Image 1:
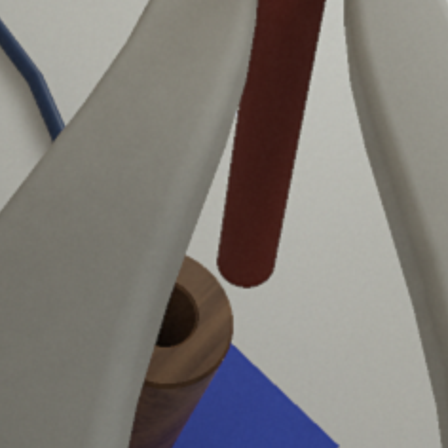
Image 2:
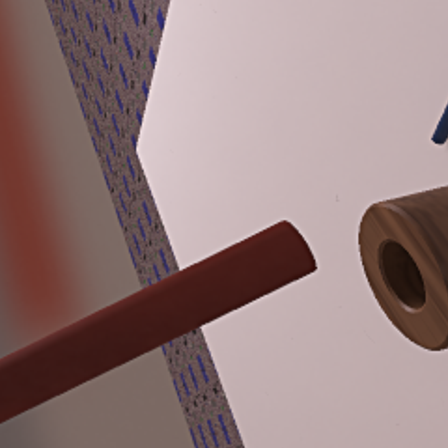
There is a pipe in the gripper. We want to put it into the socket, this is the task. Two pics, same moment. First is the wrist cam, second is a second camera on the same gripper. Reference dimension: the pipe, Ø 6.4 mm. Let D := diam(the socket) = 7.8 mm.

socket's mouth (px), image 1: (162, 312)
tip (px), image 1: (246, 261)
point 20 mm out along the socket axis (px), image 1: (219, 201)
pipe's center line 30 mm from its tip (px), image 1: (278, 64)
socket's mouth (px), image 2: (400, 275)
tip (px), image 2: (298, 245)
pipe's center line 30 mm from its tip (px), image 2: (59, 361)
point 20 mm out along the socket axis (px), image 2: (227, 316)
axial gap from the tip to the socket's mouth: 10.5 mm
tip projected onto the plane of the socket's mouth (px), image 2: (390, 223)
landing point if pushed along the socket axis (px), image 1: (215, 316)

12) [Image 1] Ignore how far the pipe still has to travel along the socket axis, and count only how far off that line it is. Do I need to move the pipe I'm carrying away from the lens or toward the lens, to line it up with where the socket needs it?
I need to move it toward the lens.

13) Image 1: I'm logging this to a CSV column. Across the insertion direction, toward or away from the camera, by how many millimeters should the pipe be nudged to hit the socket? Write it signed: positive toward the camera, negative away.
2.9

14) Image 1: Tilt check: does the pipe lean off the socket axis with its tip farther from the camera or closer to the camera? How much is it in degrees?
farther, 6 degrees

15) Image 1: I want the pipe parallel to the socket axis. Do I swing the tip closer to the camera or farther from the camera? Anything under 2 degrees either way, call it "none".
closer

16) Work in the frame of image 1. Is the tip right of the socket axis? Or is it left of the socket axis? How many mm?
right, 5.4 mm

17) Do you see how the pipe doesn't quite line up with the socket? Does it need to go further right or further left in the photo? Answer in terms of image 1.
It needs to go further left.

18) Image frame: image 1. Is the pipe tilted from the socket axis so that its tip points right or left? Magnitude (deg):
right, 12 degrees

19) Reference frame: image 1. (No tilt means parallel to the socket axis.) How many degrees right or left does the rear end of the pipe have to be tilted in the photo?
12° right.
